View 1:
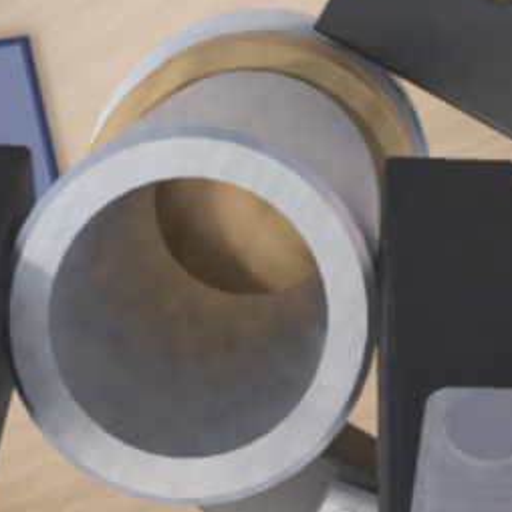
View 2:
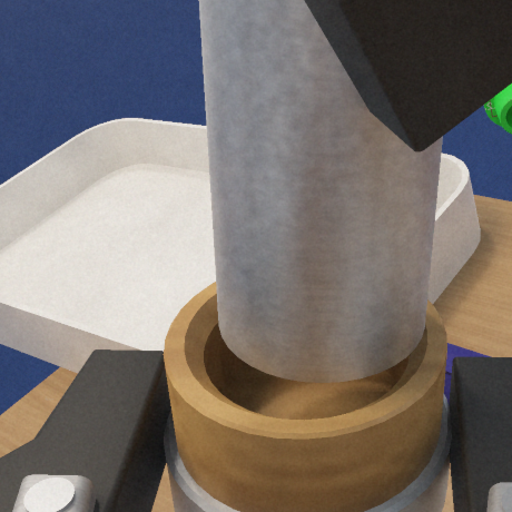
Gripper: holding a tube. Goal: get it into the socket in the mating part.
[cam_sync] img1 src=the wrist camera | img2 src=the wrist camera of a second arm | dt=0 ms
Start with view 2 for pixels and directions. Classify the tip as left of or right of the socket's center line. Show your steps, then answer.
Tip at [323, 315], socket at [307, 333]
Gap along the axis ≈ 2.0 mm
Pushed straight in, it lands at [323, 328]
Its miss has a component of 15.9 px right
Scale that way ≈ 8.61 px/mm
Offset = 15.9 / 8.61 = 1.8 mm
=> Right
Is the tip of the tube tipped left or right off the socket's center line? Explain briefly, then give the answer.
Tip at [323, 315]
30 mm back along its center line: [327, 66]
If it were straight, that would be at [318, 69]
The difference has a component of 9.2 px right
At about 10.32 px/mm, that's 9.2 / 10.32 = 0.9 mm
Its tail end leans asin(0.9 / 30) = 2° that way, so its tip points left
=> Left
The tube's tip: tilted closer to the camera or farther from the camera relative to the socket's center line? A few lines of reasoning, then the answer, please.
If it were straight, the tube would be seen about 52° from end-on
It's seen about 54° from end-on
Its tail end leans 54 - 52 = 2° farther from the camera, so its tip points closer to the camera
=> Closer
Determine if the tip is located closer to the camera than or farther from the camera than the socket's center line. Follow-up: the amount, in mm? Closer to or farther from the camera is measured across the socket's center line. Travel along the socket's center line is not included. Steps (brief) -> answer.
View 2: tip at [323, 315], socket at [307, 333]
View 1: tip at [249, 200], socket at [250, 217]
Let g be the gap along the axis, d the offset away from view 2's camera, and s the offset to the right in view 2
s ≈ 1.8 mm
In view 2 it looks 2.0 mm out along the axis: 0.78 g + 0.63 d - 0.01 s = 2.0
In view 1 it looks -0.5 mm across the axis (right is positive): -0.99 d + 0.11 s = -0.5
Solving: g = 2.0 mm, d = 0.7 mm
=> 0.7 mm farther
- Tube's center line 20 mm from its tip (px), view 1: [228, 240]
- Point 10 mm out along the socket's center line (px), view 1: [242, 241]
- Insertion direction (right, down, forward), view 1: [-0.01, -0.01, 1.00]
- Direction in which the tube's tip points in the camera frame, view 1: [0.00, 0.03, 1.00]
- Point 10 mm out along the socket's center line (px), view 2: [305, 262]
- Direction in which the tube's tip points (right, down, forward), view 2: [-0.06, 0.86, 0.51]
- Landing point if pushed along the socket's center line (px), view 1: [250, 195]
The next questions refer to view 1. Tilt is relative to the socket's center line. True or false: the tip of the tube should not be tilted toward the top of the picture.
False
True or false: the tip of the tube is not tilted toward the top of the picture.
True
